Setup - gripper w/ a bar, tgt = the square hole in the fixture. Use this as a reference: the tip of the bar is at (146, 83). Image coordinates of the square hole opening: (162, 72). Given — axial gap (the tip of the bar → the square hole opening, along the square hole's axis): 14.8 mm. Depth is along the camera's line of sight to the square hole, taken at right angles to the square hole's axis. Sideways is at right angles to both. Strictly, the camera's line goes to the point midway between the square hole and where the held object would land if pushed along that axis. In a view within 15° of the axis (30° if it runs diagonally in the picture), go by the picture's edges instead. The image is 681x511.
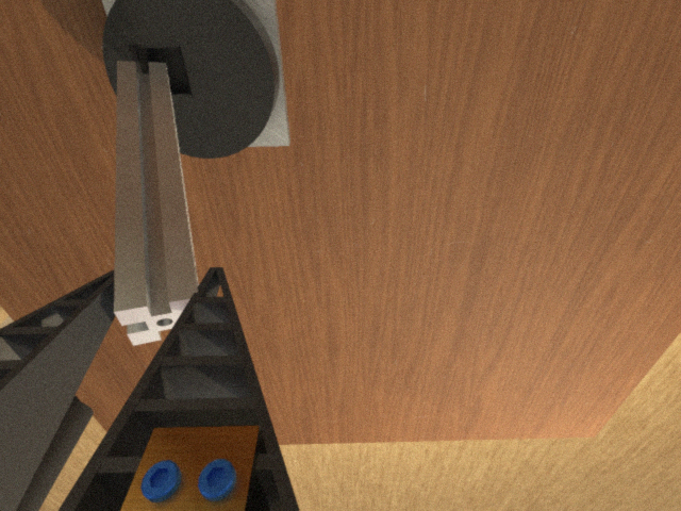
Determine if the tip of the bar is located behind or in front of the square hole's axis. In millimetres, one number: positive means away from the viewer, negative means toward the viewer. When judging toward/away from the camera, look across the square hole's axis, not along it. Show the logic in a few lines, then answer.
Leading end at (146, 83), square hole at (162, 72)
Gap along the axis ≈ 14.8 mm
Pushed straight in, it lands at (158, 77)
Its miss has a component of 5.0 px away from the viewer
Scale that way ≈ 1.79 px/mm
Offset = 5.0 / 1.79 = 2.8 mm
Answer: 2.8

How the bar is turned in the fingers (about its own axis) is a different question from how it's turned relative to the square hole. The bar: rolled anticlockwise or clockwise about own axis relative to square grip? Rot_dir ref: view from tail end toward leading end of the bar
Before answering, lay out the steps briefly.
Across its leading end, its midline runs from (123, 82) to (169, 83)
Square in the fingers, that would run from (125, 87) to (168, 79)
So it's rolled about 13° clockwise
Answer: clockwise

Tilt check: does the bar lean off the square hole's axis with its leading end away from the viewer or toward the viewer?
away

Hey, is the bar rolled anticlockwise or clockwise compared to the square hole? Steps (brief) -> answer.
Across its leading end, its midline runs from (123, 82) to (169, 83)
Matched to the square hole, that would run from (124, 86) to (168, 80)
So it's rolled about 10° clockwise
Answer: clockwise

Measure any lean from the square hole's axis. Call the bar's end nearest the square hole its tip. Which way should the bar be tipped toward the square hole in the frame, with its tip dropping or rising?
dropping

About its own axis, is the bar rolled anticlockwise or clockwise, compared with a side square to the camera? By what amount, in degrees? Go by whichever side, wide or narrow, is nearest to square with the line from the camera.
anticlockwise, 7°
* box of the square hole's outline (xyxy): [132, 47, 189, 95]
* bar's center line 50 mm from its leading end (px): (151, 146)
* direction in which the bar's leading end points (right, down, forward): [-0.33, -0.77, 0.54]
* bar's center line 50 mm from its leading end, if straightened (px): (89, 112)
